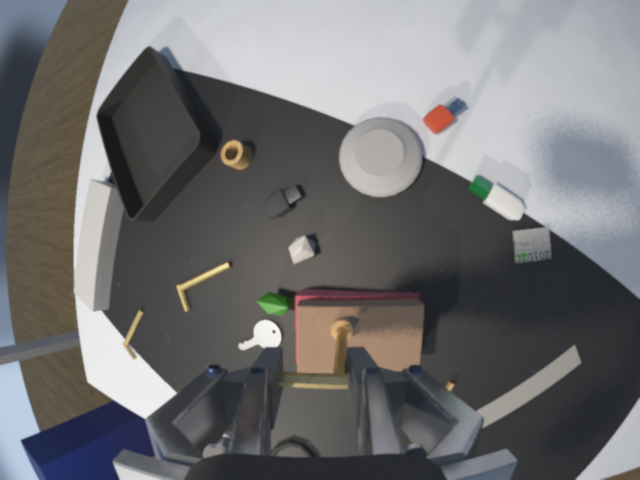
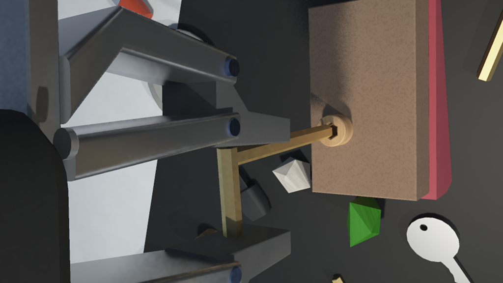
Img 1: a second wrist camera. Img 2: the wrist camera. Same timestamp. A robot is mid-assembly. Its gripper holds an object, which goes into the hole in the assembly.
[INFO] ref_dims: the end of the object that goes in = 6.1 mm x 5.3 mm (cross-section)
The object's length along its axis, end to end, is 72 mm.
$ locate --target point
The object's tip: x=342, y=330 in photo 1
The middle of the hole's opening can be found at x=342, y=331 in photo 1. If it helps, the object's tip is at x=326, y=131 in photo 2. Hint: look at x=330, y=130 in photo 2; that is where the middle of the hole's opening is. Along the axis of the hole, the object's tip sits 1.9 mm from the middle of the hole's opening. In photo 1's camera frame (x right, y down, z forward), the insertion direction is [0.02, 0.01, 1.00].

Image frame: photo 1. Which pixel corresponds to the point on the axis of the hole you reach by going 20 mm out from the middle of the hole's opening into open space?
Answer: x=344, y=341

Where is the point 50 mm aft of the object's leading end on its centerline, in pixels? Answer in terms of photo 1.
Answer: x=341, y=363

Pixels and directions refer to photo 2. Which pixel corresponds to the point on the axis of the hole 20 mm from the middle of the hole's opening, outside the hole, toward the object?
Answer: x=308, y=133

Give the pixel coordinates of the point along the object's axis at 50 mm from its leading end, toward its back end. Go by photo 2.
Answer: x=261, y=148

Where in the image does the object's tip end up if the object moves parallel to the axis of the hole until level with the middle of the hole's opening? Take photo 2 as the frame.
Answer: x=328, y=131

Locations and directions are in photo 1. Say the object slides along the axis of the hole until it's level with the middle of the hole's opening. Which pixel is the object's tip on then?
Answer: x=342, y=330

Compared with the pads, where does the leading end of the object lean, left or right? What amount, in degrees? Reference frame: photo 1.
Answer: right, 6 deg

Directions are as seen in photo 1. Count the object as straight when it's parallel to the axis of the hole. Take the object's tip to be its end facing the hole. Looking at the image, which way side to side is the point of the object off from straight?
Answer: Right

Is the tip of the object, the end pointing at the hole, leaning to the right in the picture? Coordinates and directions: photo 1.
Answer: Yes

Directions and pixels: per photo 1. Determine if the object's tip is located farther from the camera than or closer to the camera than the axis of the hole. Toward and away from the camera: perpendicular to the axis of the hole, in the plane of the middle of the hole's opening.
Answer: closer

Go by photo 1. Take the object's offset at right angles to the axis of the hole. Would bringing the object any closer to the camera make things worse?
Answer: Yes
